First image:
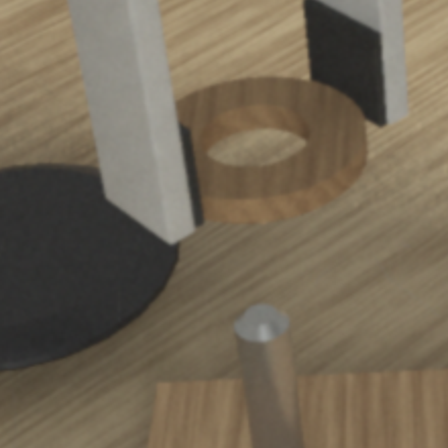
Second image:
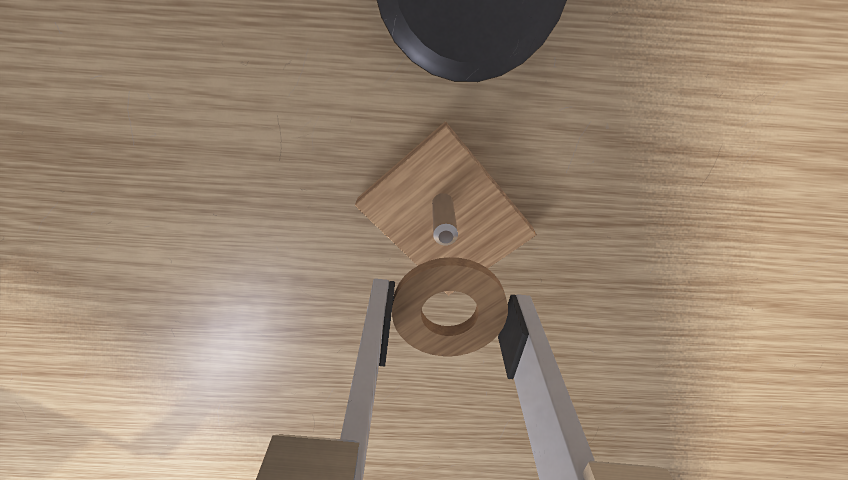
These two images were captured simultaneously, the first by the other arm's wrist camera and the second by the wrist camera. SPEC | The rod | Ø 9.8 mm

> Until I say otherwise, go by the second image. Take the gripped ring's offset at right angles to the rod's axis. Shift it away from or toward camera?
Toward

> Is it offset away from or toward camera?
Away

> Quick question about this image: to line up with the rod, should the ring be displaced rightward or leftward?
It should be displaced rightward.

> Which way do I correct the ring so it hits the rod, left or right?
right

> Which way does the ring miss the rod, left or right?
left
